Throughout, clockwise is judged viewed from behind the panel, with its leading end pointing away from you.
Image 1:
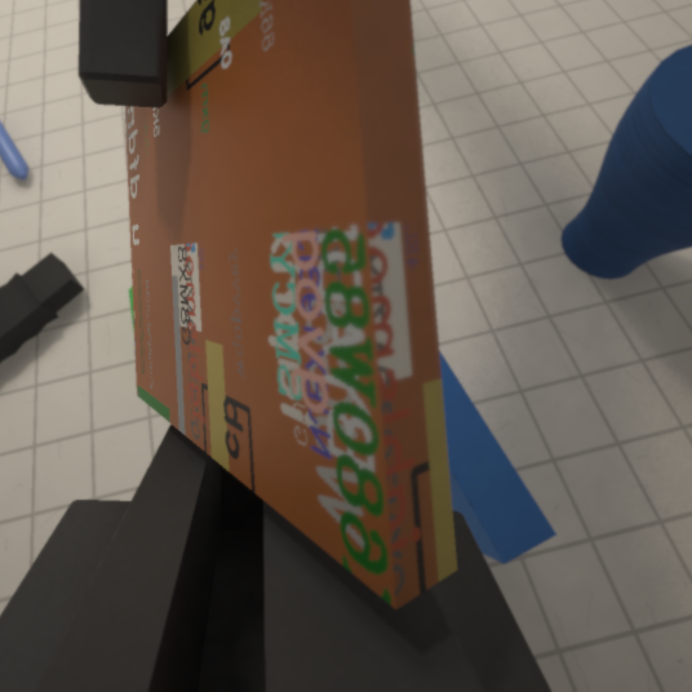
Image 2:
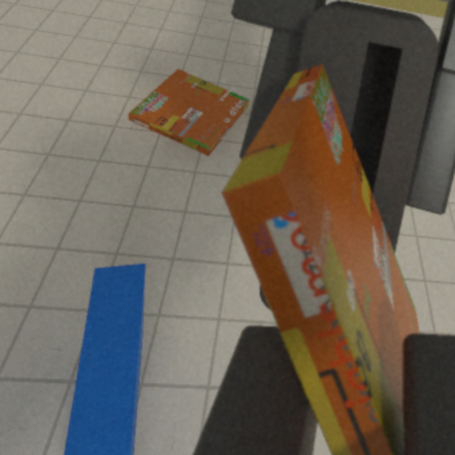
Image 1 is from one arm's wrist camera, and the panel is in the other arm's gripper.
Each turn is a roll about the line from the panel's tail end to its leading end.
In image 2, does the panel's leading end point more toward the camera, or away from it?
Away
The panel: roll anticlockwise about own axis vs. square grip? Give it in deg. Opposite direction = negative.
20
